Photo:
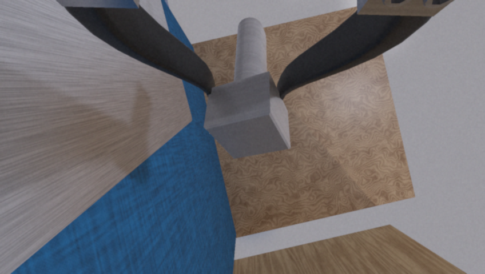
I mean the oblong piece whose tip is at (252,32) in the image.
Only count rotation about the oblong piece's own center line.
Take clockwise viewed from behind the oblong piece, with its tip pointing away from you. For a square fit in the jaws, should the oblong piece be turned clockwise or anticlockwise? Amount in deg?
Clockwise, 24.2°
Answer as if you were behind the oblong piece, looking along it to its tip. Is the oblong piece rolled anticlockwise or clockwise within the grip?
Anticlockwise
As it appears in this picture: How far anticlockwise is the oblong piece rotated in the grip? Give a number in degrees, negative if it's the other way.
+24.2
